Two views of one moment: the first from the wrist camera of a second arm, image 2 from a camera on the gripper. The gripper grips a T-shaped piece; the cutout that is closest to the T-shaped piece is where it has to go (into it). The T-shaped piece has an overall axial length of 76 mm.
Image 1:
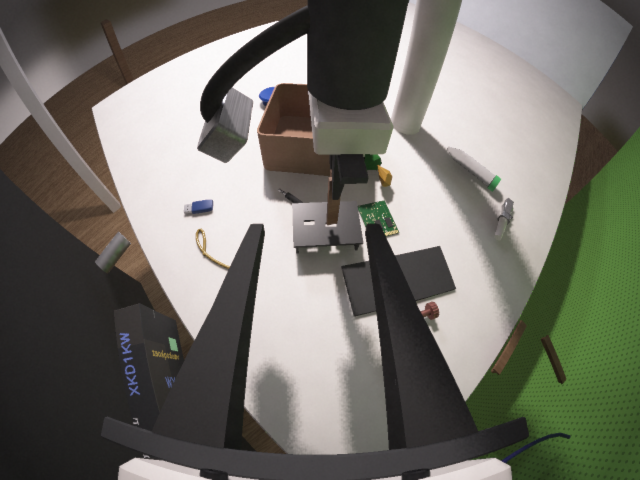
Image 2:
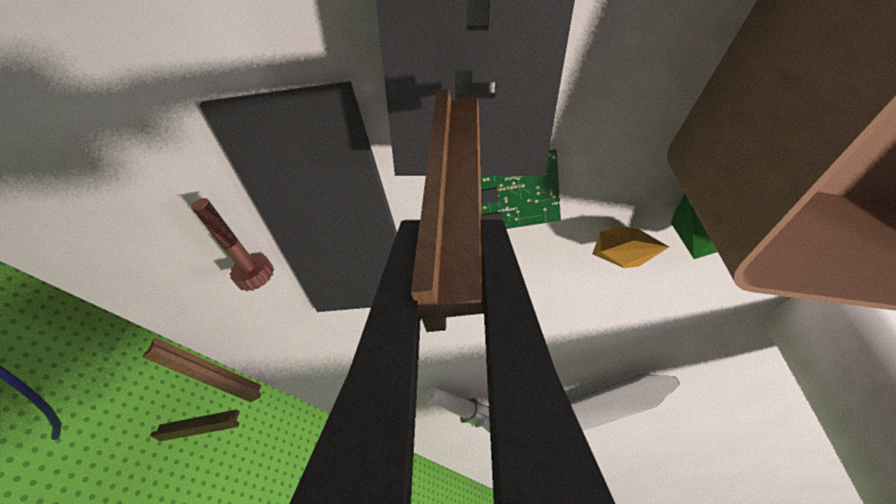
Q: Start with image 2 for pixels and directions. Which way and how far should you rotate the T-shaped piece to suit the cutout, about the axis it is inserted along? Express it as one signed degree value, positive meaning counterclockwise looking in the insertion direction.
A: -11°
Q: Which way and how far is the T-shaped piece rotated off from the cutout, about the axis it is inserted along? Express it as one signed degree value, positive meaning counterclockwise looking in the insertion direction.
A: +11°
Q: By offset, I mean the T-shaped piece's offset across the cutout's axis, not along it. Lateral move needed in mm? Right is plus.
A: 5.1 mm
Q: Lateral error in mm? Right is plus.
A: -5.1 mm
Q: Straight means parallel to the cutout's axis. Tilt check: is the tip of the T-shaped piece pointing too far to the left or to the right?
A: right
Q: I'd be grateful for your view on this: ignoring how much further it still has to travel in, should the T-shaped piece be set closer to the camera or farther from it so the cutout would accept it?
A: farther
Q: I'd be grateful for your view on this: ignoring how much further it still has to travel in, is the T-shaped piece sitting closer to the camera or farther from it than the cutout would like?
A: closer
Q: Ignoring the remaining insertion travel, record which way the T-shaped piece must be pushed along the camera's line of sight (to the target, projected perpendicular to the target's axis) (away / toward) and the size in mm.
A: Away, 1.8 mm
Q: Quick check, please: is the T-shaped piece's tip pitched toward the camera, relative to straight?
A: No
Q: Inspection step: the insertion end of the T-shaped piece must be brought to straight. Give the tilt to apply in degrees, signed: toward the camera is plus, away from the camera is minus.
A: 2°
